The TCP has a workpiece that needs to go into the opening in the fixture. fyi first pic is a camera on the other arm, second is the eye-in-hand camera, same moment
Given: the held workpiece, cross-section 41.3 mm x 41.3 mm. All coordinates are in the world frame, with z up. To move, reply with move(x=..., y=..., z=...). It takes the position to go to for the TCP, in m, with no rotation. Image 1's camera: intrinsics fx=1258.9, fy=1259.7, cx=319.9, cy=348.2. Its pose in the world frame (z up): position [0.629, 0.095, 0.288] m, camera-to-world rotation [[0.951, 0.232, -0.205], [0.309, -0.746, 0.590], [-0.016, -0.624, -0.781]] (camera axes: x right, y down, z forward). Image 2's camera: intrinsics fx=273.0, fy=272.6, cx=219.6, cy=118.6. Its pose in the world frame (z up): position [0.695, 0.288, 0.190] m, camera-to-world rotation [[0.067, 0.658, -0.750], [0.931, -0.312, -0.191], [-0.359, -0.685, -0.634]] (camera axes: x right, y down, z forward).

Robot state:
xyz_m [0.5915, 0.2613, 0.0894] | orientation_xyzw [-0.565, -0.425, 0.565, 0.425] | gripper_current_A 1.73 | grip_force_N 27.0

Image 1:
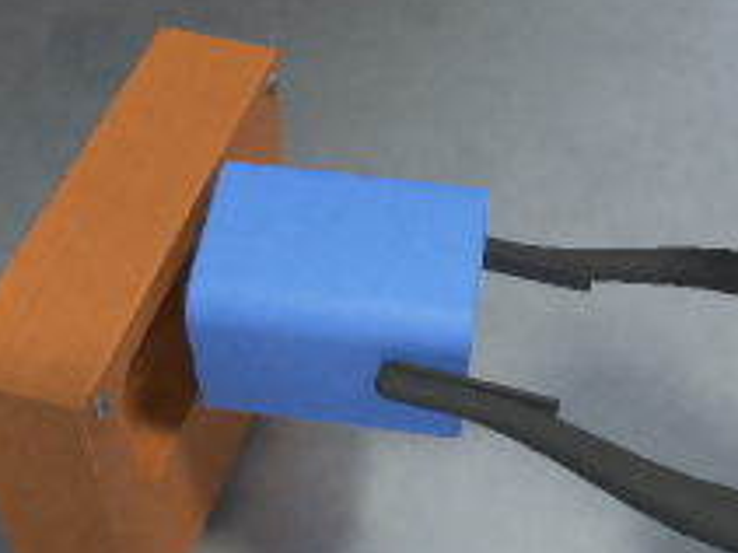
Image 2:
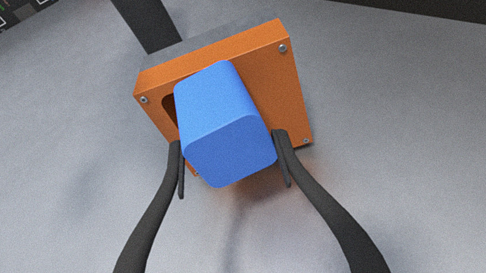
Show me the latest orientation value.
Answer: [-0.565, -0.425, 0.565, 0.425]

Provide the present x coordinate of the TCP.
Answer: 0.5915
